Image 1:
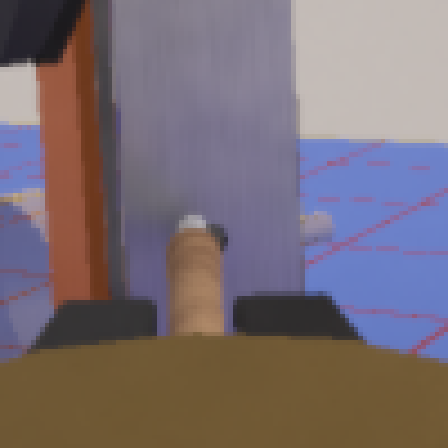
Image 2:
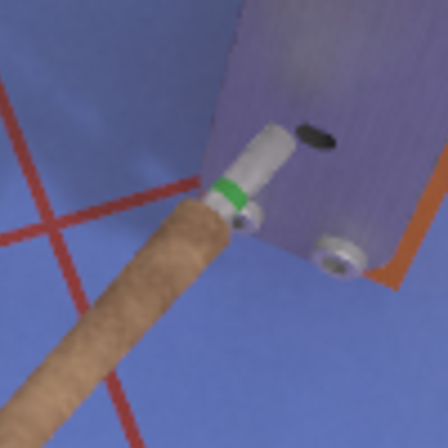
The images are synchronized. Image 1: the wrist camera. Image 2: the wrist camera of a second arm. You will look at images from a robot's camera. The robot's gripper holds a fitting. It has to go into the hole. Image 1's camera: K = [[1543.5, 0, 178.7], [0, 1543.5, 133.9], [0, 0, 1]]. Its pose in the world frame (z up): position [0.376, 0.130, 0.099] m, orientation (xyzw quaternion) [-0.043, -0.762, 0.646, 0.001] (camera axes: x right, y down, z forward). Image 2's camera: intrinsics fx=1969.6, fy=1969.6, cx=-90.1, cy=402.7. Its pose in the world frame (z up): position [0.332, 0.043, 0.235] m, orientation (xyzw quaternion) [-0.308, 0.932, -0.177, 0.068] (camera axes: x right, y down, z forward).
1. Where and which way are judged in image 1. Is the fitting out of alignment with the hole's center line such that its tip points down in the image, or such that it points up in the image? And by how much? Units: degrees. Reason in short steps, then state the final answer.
Tip at (192, 230)
30 mm back along its center line: (194, 292)
If it were straight, that would be at (258, 288)
The difference has a component of 2.2 px down in the image
At about 9.06 px/mm, that's 2.2 / 9.06 = 0.2 mm
Its back end leans asin(0.2 / 30) = 0° that way
So: 0 degrees
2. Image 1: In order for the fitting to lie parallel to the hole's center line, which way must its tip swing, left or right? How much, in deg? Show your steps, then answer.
Tip at (192, 230)
30 mm back along its center line: (194, 292)
If it were straight, that would be at (258, 288)
The difference has a component of 62.2 px left
At about 9.02 px/mm, that's 62.2 / 9.02 = 6.9 mm
Its back end leans asin(6.9 / 30) = 13° that way, so its tip points right
So: left, 13 degrees
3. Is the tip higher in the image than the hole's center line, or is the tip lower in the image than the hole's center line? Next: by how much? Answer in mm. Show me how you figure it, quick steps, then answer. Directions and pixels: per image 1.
Tip at (192, 230), hole at (211, 241)
Gap along the axis ≈ 3.1 mm
Pushed straight in, it lands at (186, 225)
Its miss has a component of 16.8 px up in the image
Scale that way ≈ 7.61 px/mm
Offset = 16.8 / 7.61 = 2.2 mm
So: higher, 2.2 mm
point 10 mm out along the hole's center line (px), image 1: (231, 258)
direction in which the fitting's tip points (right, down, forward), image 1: [0.00, -0.16, 0.99]
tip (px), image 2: (280, 137)
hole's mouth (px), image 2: (316, 137)
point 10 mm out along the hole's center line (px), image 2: (278, 213)
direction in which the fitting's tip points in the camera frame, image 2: [0.65, -0.71, 0.28]
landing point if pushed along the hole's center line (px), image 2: (292, 114)
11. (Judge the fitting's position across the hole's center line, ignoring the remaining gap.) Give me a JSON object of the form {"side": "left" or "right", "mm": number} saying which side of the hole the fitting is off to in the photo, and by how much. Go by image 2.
{"side": "left", "mm": 3.3}
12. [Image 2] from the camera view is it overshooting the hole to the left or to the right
to the left
